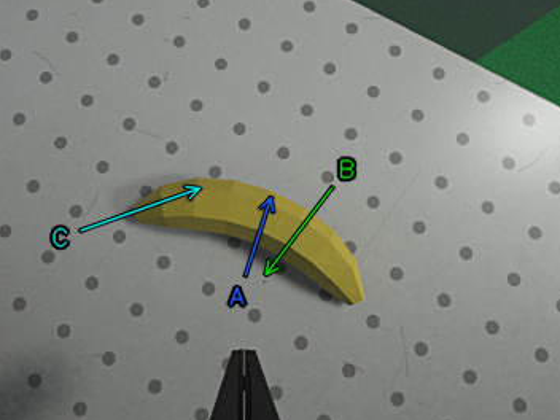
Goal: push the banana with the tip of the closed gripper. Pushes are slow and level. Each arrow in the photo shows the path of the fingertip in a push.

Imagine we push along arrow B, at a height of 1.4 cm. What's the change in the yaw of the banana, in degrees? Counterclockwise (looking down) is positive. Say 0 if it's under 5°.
-39
